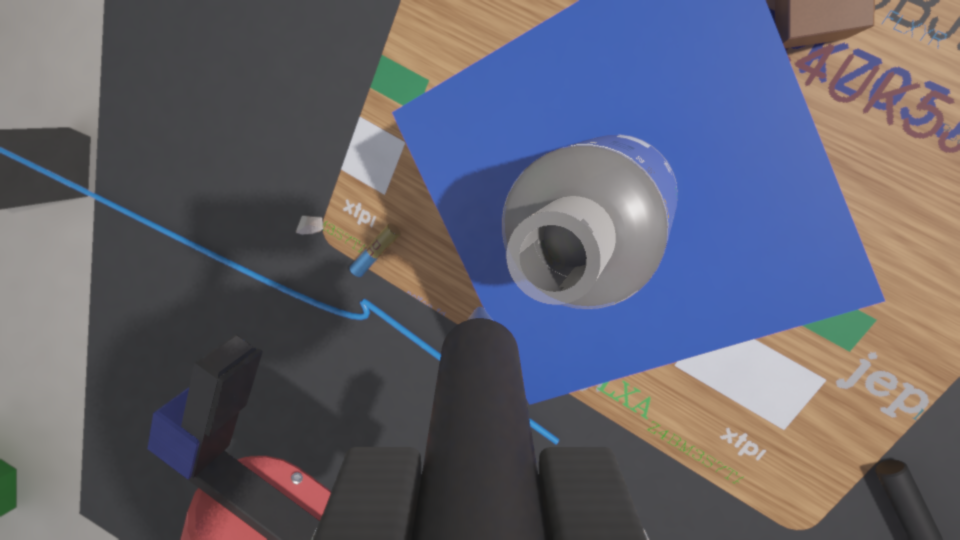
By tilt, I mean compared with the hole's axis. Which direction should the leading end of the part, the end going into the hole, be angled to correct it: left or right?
right
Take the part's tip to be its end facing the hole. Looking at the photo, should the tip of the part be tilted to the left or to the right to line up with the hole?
To the right.
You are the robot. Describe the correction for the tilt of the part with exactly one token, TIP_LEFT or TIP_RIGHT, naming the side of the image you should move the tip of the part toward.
TIP_RIGHT
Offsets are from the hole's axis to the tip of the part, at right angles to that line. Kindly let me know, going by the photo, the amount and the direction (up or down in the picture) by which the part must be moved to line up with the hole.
Up, 12.1 mm
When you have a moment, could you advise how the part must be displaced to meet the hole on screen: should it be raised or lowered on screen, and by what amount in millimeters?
Raised, 12.1 mm
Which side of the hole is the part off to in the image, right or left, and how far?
Left, 14.9 mm
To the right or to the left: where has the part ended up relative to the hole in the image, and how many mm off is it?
To the left, 14.9 mm
